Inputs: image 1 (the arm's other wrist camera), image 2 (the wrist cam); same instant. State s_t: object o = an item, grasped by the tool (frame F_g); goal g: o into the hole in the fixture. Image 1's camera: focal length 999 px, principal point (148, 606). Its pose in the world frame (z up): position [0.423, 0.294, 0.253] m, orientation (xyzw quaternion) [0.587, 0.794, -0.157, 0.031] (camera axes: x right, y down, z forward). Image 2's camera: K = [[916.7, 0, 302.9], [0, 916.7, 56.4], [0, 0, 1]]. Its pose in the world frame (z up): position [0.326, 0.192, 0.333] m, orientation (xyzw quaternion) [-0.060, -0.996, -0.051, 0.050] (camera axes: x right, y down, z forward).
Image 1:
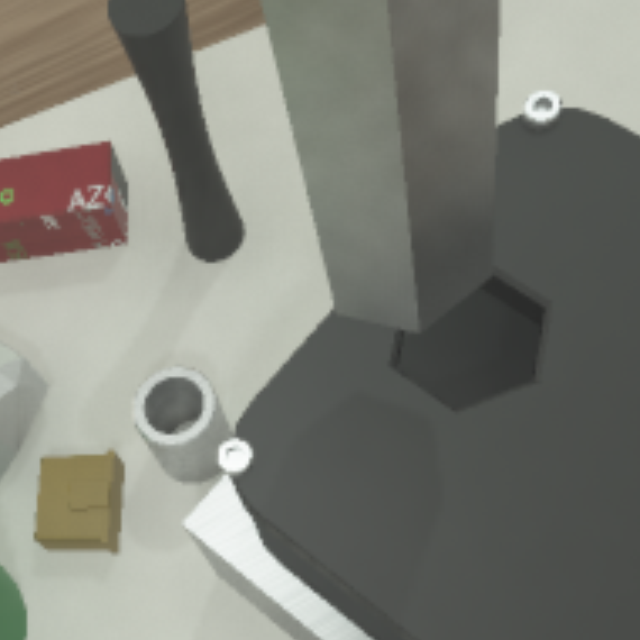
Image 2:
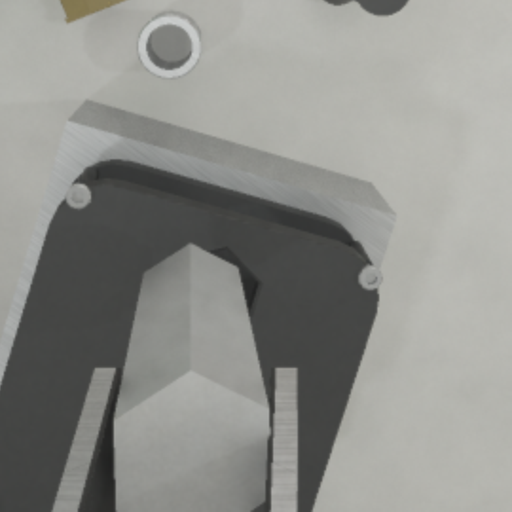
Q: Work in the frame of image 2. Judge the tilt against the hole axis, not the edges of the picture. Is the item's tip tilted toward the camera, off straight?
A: No.

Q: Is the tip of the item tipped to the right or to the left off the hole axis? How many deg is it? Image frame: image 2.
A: Left, 0.9°

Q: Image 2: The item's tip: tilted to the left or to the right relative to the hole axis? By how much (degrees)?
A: Left, 0.9°

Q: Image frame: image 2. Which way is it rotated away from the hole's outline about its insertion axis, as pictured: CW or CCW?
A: CCW

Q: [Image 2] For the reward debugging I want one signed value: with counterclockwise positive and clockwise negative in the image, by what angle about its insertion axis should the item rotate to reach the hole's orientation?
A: -18.7°

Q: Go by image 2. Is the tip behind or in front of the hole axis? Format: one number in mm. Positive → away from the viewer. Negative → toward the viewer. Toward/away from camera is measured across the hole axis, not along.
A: -10.2

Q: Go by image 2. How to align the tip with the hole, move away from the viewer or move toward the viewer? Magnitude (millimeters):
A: Away, 10.2 mm
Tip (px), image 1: (405, 257)
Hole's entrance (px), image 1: (469, 334)
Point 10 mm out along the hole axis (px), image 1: (474, 306)
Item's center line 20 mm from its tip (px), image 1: (396, 172)
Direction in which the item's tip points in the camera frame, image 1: [0.30, 0.26, 0.92]
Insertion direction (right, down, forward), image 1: [0.23, 0.21, 0.95]
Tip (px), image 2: (192, 297)
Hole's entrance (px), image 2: (211, 296)
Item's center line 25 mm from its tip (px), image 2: (192, 327)
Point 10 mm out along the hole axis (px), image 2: (211, 309)
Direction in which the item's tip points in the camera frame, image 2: [-0.12, -0.01, 0.99]
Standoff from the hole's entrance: 28.1 mm
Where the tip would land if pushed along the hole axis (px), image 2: (193, 261)
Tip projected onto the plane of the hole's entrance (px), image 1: (403, 342)

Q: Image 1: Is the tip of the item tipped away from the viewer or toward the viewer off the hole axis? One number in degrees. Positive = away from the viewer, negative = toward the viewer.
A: -2.4

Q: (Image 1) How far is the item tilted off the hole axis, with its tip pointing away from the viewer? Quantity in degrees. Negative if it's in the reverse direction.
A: -2.4
